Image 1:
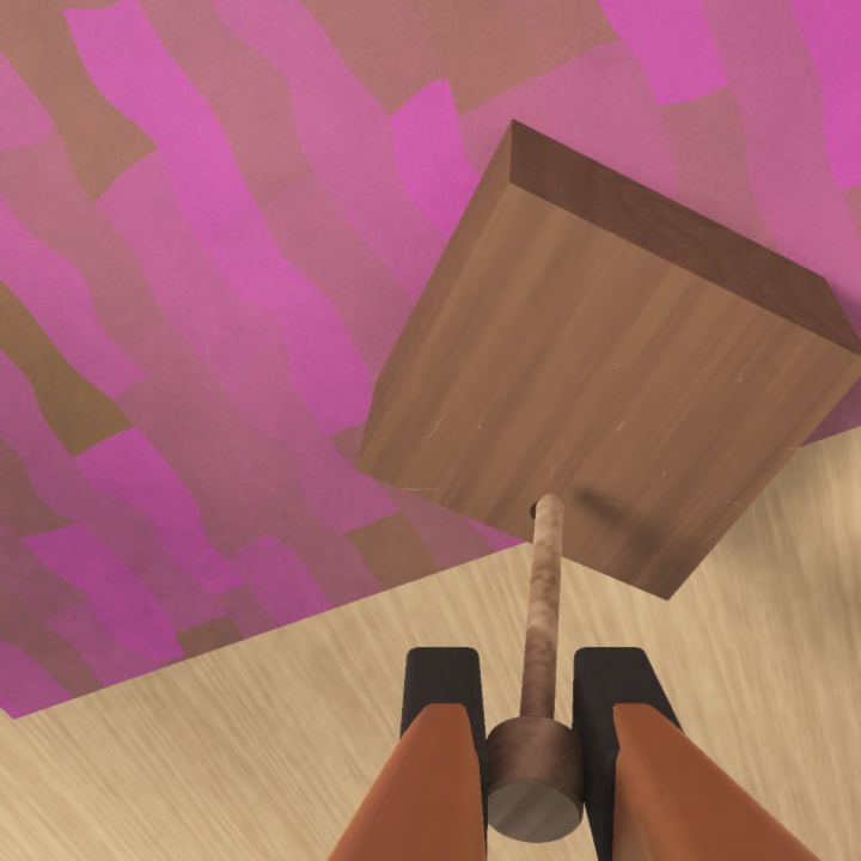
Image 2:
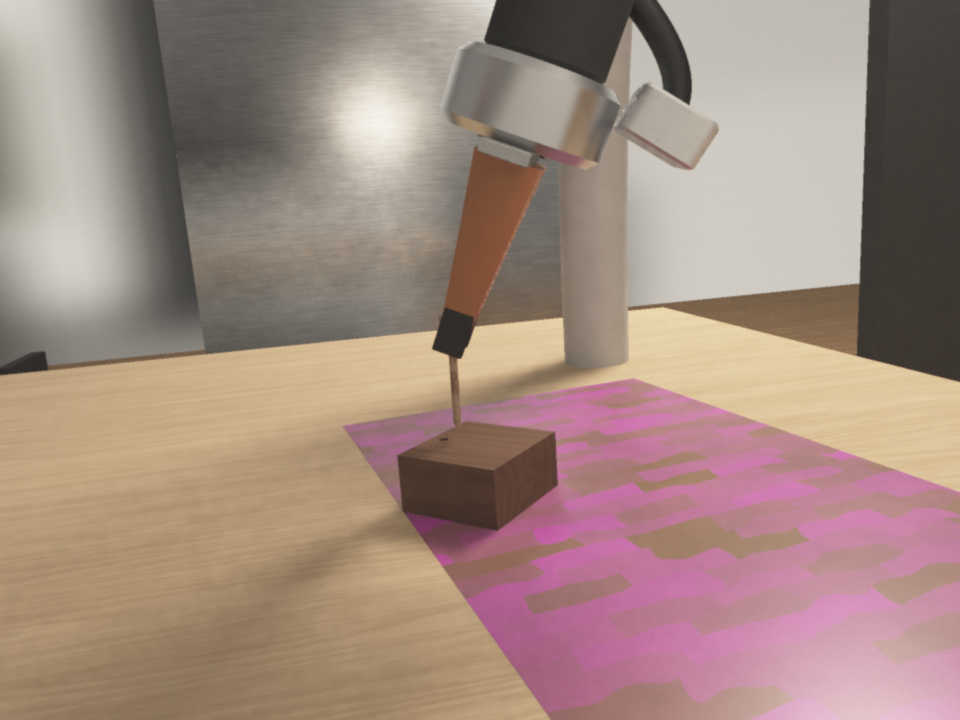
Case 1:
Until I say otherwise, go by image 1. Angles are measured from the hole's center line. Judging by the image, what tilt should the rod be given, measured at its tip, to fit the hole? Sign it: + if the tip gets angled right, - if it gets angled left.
-3°

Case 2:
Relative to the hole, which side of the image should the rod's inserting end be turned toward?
Left

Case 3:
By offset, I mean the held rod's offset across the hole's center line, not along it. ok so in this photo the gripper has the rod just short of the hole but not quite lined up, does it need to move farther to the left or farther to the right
farther to the left

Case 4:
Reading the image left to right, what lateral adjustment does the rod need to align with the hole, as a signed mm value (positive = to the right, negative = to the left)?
-1.1 mm

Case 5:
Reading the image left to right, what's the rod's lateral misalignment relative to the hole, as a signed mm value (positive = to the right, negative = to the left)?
+1.1 mm

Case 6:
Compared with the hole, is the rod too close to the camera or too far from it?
Too close
